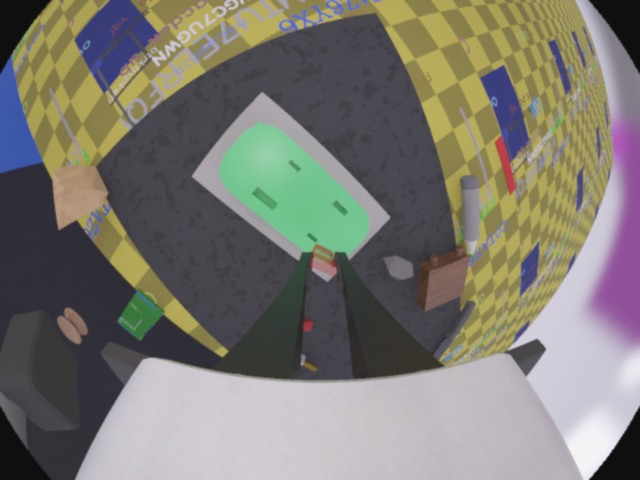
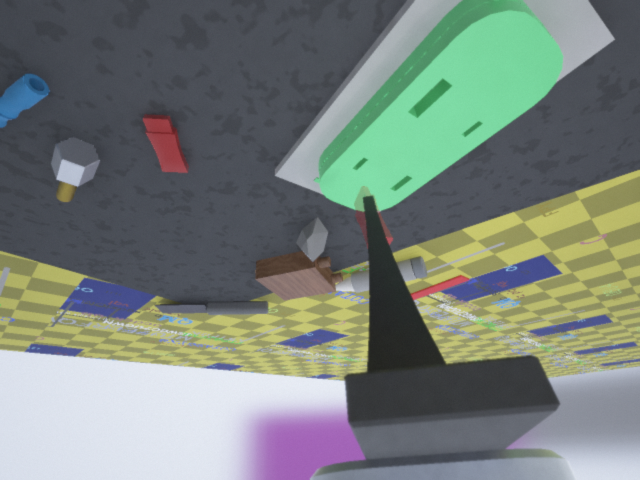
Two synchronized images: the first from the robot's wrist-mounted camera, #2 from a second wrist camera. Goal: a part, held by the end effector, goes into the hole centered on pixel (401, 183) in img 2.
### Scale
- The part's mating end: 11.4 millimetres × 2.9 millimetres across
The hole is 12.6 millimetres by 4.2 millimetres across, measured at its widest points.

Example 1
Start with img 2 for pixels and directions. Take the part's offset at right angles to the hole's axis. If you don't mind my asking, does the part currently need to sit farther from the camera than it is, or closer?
farther
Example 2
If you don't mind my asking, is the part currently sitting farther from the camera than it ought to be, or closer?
closer
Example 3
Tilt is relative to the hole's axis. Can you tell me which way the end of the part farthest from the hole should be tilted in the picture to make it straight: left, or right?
Left
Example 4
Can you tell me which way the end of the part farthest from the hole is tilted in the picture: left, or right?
Right
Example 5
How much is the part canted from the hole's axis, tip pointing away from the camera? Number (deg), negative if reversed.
+10
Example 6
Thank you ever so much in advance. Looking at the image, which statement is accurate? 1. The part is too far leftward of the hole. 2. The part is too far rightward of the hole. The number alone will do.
1
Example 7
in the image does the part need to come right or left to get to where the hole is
right
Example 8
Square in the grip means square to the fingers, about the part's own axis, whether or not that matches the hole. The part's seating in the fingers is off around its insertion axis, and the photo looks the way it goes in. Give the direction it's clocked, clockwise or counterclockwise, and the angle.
clockwise, 26°
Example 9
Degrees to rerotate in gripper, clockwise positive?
-26°
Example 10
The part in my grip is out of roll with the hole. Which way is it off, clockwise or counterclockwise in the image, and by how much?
Counterclockwise, by 17°.
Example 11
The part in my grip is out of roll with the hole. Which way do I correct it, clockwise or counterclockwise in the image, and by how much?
Clockwise, by 17°.
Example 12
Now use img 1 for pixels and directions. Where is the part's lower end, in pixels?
x=323, y=248
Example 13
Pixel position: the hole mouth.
x=340, y=208
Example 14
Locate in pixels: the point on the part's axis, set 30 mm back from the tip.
x=323, y=264
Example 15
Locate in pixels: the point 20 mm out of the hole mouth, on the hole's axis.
x=349, y=216
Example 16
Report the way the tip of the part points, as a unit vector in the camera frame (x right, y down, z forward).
[0.00, -0.23, 0.97]
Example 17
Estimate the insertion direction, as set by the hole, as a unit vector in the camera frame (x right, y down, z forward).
[-0.19, -0.37, 0.91]
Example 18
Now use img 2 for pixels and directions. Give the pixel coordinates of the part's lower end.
x=360, y=195
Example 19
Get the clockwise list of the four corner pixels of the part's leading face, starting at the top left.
x=361, y=185, x=367, y=186, x=359, y=204, x=353, y=203
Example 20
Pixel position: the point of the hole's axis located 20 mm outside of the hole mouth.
x=407, y=214
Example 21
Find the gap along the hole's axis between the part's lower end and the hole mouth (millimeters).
15 mm
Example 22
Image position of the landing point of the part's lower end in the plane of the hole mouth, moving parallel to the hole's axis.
x=357, y=170
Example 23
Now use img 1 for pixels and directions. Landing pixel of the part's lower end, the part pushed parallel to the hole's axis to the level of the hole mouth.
x=318, y=239
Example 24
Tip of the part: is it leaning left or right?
Right.
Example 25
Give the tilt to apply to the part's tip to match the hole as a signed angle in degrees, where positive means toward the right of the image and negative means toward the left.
-11°
